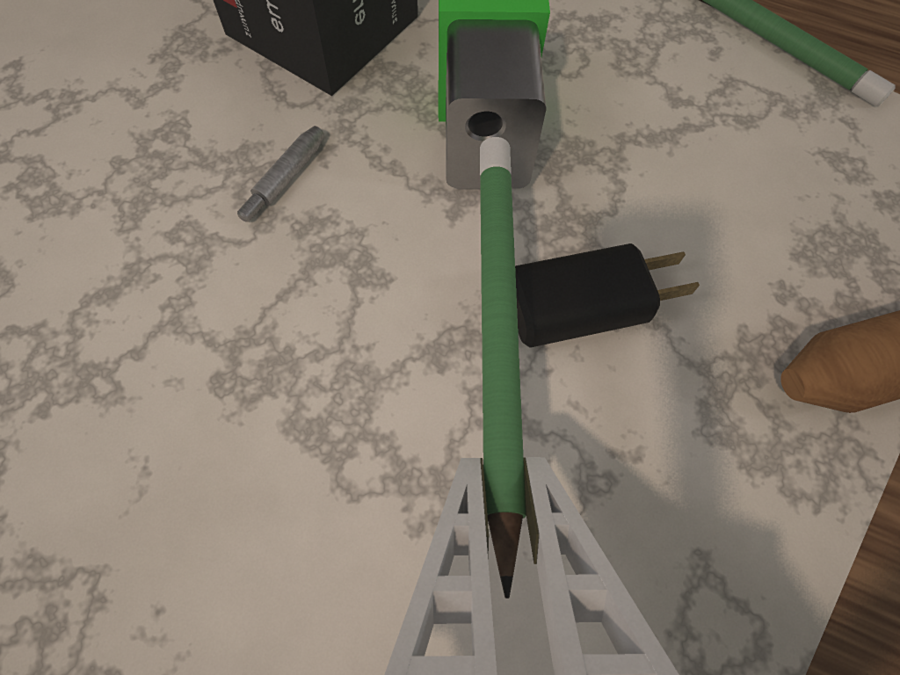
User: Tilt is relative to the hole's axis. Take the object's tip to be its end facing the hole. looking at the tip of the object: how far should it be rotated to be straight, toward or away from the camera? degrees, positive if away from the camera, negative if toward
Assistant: -4°
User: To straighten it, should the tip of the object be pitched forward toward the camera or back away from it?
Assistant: The tip should be pitched forward toward the camera.
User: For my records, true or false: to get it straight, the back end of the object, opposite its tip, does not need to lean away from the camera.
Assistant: False
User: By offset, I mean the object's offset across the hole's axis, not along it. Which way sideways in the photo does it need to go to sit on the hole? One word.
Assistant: left
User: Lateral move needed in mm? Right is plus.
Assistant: -2.8 mm
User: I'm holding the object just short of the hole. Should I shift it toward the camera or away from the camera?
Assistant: I should shift it away from the camera.
